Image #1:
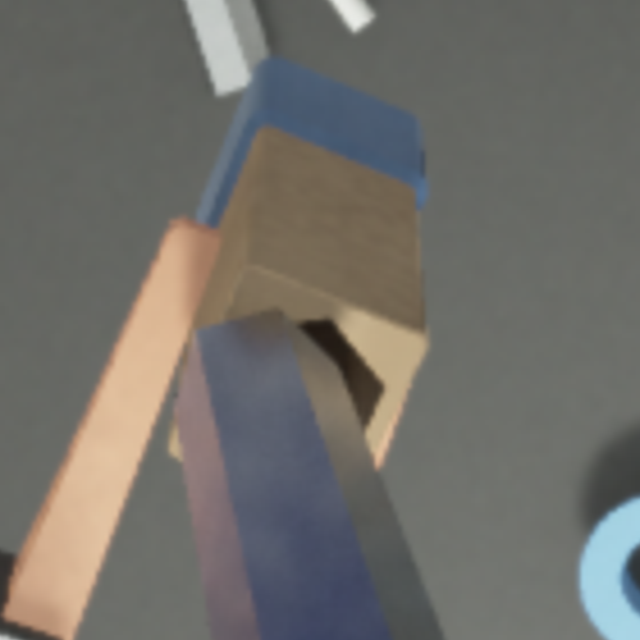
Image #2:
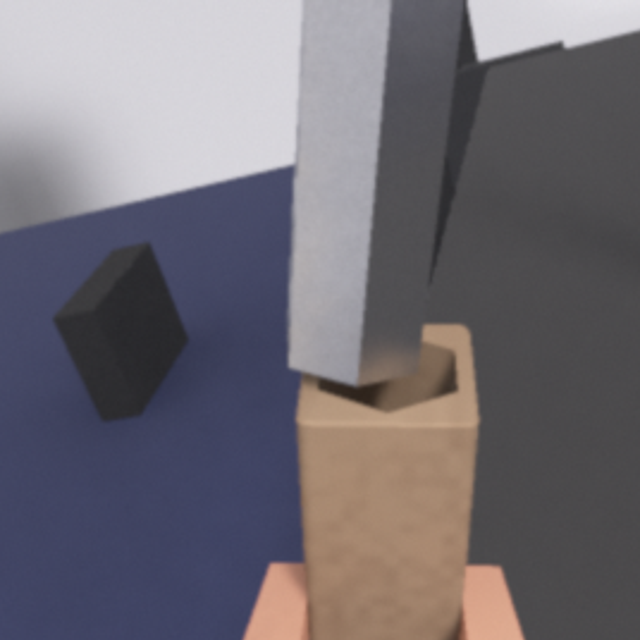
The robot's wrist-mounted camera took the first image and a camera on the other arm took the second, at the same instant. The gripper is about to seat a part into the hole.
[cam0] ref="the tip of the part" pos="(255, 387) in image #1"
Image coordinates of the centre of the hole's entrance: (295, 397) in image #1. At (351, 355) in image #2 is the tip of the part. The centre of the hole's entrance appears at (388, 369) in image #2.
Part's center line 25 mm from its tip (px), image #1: (279, 474)
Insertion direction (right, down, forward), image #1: [0.00, -0.58, 0.82]
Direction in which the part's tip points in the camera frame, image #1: [-0.13, -0.49, 0.86]
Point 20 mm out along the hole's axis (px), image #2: (390, 212)
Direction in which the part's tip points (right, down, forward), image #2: [-0.09, 0.82, 0.56]
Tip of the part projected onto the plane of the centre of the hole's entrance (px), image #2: (351, 368)
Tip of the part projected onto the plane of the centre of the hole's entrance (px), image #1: (256, 380)

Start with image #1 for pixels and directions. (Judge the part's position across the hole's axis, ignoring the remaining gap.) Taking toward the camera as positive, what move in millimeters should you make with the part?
-1.6 mm

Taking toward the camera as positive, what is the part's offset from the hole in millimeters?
1.6 mm

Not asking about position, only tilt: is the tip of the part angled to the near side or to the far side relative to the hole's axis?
Far side

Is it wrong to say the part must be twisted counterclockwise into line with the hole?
Yes

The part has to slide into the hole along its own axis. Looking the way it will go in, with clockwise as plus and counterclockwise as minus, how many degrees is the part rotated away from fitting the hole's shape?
-6°

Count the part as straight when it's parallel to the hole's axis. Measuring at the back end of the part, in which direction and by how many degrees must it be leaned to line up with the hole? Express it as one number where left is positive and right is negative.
+7°

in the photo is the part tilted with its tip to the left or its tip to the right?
left

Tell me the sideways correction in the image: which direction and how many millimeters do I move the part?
Right, 4.4 mm

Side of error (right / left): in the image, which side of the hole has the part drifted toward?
Left

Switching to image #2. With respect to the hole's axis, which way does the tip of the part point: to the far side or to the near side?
Near side

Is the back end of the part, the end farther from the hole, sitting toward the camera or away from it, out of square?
Away from it
